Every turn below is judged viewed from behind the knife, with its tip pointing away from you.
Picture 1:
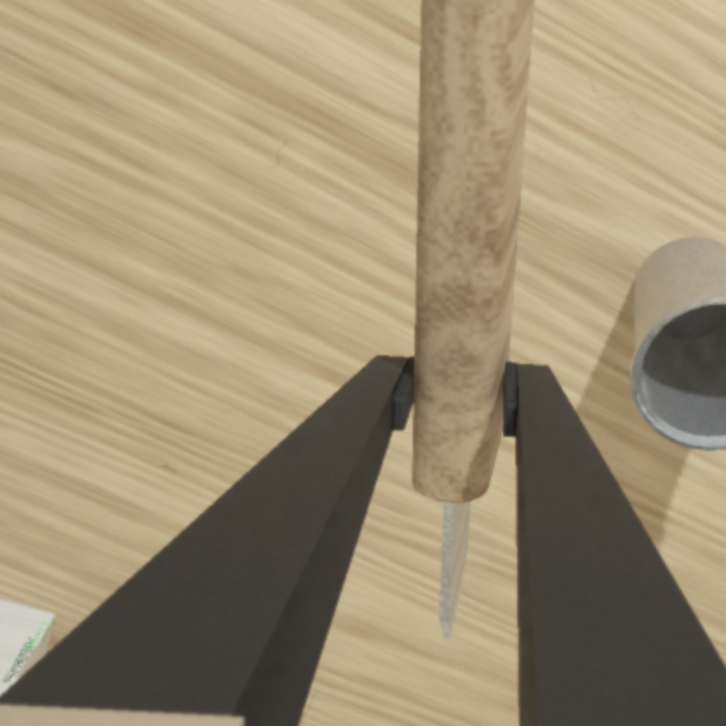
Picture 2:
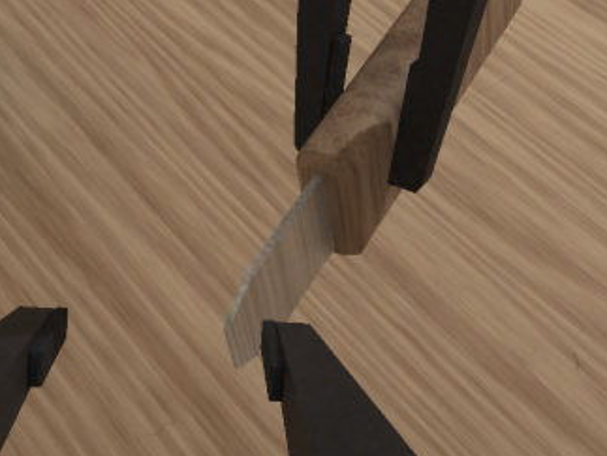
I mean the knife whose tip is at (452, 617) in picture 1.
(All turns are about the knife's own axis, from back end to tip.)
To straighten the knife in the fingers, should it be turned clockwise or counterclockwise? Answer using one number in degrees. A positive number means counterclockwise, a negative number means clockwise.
+7

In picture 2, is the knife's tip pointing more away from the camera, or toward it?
toward

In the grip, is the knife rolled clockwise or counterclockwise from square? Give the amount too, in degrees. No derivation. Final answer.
clockwise, 7°

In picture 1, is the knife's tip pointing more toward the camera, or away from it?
away
